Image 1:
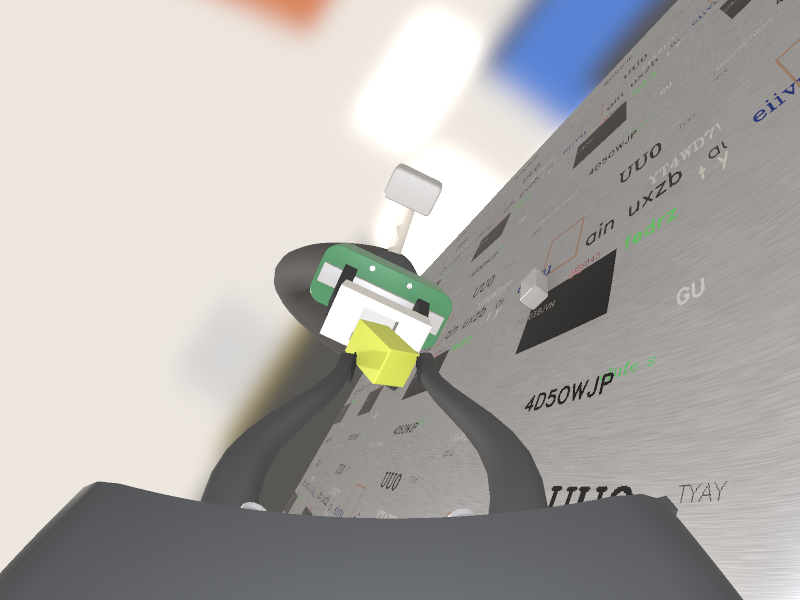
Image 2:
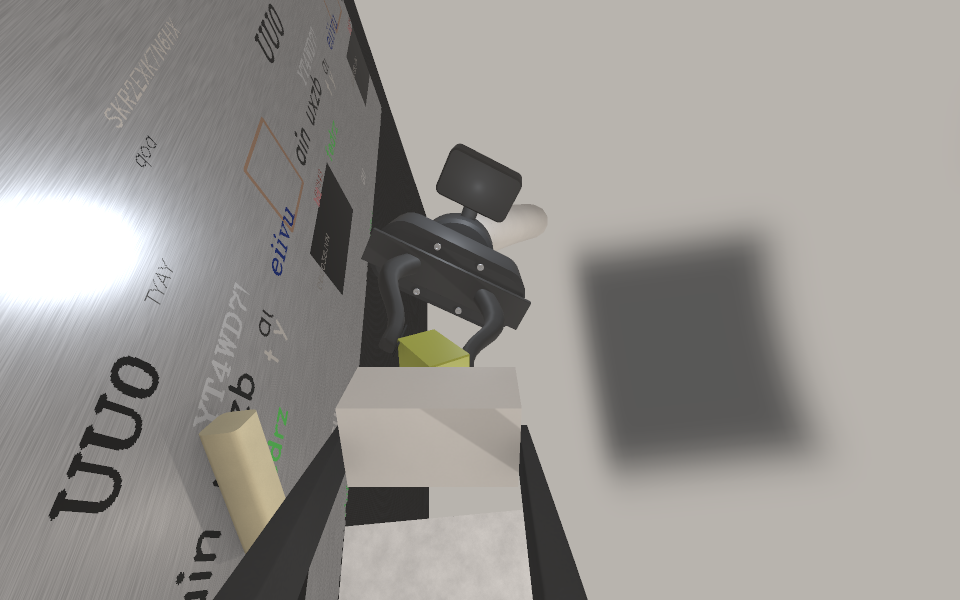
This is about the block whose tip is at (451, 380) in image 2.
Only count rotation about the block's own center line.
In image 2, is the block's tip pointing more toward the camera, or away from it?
Toward
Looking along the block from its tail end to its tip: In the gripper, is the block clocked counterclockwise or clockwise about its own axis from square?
Clockwise
